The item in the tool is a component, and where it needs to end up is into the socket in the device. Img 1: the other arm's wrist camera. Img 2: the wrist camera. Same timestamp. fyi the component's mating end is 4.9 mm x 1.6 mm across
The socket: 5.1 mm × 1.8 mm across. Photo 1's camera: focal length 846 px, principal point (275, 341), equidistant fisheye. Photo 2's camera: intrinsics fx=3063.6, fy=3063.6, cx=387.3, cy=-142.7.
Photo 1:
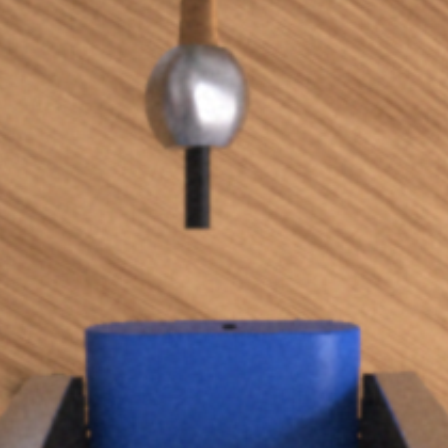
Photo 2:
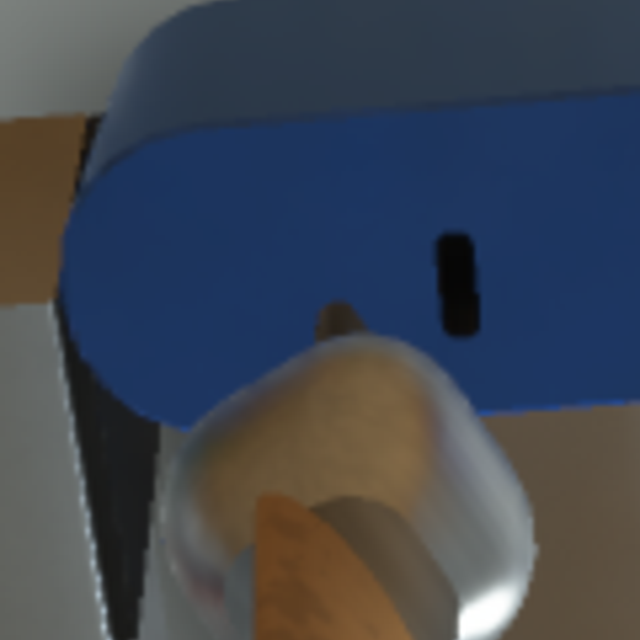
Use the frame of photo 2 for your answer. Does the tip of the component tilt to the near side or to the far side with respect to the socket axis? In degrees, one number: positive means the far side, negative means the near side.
0
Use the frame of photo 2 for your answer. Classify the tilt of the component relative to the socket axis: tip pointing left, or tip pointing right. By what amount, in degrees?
0 deg
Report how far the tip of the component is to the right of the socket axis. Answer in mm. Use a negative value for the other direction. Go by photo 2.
-4.0
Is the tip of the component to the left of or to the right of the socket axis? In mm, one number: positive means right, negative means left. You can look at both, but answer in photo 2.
-4.0
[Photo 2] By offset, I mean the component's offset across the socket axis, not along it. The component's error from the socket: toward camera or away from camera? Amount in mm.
Toward camera, 1.7 mm.
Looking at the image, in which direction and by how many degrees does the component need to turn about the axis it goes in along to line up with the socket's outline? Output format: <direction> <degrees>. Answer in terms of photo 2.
clockwise 28
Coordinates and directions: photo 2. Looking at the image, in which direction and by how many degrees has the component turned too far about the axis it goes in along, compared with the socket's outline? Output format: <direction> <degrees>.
counterclockwise 28
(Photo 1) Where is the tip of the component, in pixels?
(197, 229)
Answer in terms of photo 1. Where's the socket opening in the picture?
(229, 326)
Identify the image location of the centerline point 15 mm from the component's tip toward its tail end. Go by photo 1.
(197, 107)
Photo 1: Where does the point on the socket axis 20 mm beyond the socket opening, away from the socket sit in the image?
(228, 159)
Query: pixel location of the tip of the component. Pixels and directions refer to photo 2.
(360, 349)
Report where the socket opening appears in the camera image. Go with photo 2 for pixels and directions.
(457, 285)
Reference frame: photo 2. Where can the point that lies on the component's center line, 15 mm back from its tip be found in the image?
(349, 513)
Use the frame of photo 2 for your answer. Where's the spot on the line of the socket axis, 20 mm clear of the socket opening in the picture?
(459, 479)
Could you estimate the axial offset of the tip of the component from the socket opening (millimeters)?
11.7
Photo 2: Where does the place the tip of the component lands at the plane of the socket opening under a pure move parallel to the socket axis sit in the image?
(367, 247)
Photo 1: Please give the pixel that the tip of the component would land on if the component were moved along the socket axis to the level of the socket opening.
(198, 325)
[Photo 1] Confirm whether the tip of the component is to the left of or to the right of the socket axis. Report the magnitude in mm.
3.8 mm left
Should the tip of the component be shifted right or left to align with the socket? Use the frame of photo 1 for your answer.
right
